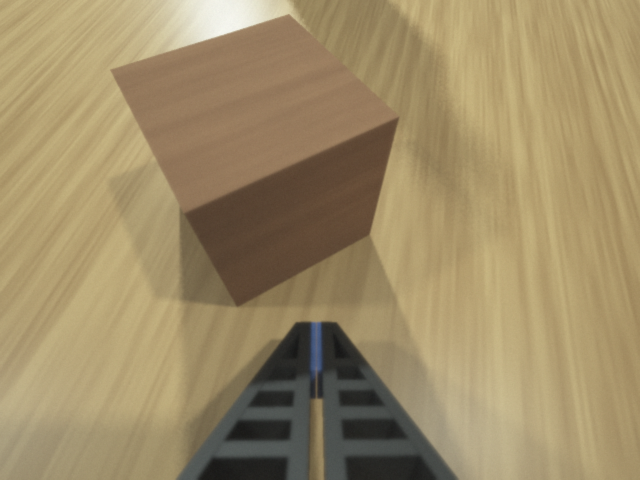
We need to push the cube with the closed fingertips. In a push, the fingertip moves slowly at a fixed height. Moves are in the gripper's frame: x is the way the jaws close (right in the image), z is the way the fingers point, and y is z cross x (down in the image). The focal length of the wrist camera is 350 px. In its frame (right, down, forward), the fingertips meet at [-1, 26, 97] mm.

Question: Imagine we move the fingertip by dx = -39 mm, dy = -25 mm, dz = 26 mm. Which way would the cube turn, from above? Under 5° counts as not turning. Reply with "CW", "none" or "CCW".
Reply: CW

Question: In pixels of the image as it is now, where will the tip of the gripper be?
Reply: [197, 225]
